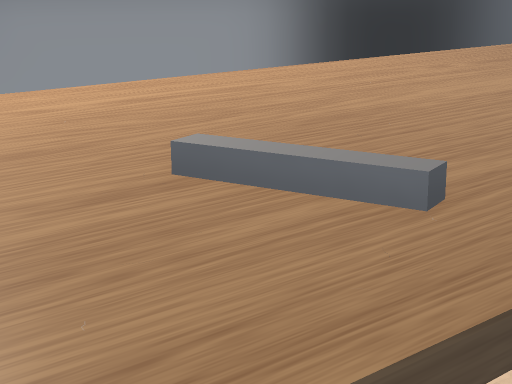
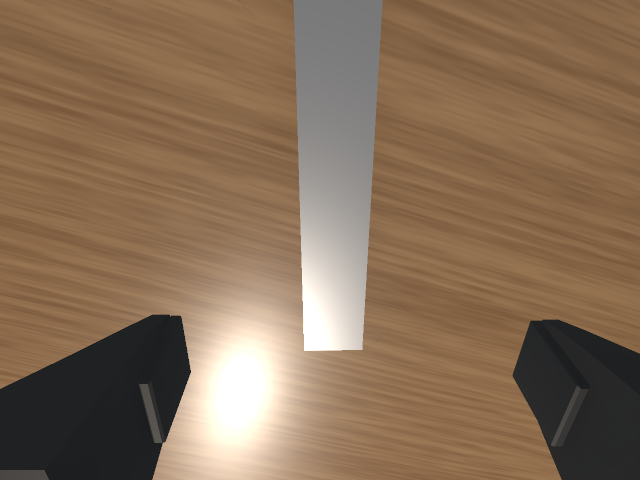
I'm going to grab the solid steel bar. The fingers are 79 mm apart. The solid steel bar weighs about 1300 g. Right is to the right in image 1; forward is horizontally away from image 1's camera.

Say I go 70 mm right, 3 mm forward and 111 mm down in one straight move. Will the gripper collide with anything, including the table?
Yes.
